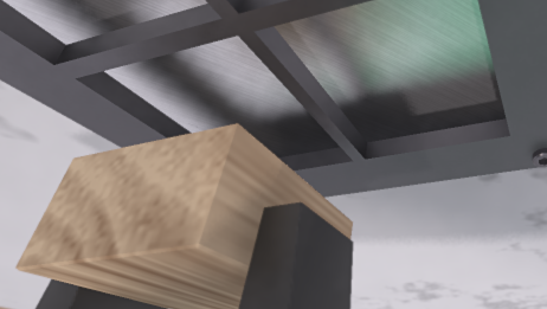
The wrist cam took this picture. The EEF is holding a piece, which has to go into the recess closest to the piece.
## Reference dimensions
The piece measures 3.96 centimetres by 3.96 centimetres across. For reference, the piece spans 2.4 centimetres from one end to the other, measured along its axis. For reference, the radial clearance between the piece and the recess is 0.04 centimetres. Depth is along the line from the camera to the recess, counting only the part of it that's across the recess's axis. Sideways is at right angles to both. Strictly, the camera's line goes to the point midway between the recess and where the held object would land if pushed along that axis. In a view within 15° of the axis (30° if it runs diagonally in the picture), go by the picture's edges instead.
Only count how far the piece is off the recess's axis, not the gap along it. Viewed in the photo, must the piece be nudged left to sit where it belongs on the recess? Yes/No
Yes
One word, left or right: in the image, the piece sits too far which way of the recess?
right
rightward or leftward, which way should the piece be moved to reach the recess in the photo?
leftward
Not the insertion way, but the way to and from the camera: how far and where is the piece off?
3 mm too far from the camera
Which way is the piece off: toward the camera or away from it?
Away from the camera, 3 mm.
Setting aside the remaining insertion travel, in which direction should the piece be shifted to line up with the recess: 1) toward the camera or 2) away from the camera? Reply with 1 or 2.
1
